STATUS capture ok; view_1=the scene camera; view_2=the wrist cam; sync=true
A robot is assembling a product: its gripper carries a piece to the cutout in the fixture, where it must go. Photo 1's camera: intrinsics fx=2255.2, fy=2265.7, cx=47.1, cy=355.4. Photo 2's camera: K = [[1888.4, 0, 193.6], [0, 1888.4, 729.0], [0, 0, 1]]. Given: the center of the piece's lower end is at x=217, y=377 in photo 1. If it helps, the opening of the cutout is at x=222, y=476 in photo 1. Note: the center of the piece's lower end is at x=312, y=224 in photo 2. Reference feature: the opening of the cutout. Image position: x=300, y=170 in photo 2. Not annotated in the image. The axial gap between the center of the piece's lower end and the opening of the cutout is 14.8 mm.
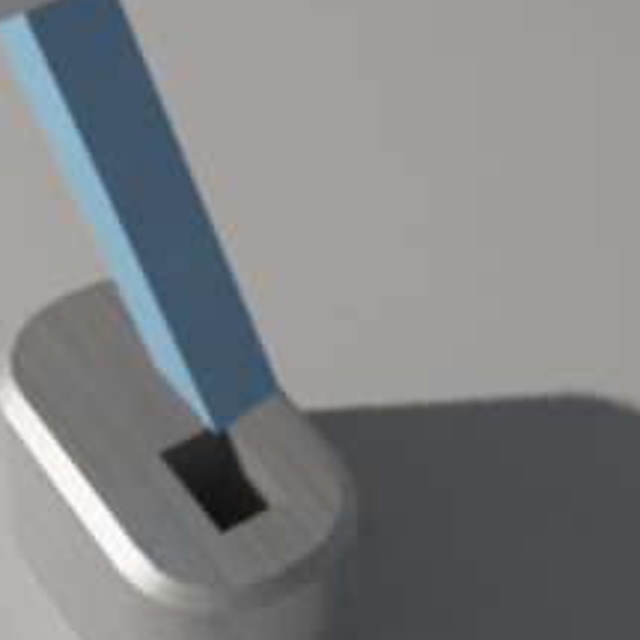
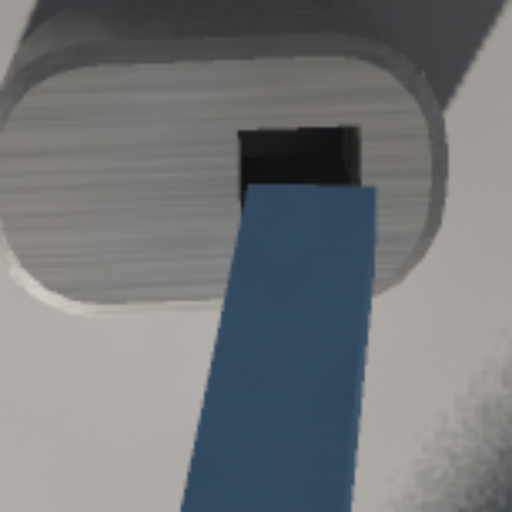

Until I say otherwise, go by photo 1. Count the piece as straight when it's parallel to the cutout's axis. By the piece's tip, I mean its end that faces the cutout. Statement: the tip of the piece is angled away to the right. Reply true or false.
true
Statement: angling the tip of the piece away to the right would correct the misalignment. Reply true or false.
false
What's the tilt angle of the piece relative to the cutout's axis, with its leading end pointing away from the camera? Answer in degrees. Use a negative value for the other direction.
1
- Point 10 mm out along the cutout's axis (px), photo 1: x=224, y=407
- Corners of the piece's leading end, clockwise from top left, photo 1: x=155, y=365, x=217, y=321, x=280, y=389, x=216, y=434
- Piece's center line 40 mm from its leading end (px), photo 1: x=69, y=44
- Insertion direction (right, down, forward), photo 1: [0.05, 0.63, 0.78]
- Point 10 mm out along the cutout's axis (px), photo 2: x=308, y=198
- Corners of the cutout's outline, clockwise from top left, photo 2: x=238, y=130, x=362, y=125, x=361, y=210, x=240, y=215
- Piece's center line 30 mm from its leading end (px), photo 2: x=279, y=441
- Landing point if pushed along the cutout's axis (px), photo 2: x=301, y=181
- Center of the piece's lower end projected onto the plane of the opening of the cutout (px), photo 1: x=214, y=480
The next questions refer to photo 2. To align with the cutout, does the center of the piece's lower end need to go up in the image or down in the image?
Up
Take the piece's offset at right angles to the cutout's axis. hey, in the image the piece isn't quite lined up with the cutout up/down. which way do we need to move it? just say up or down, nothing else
up
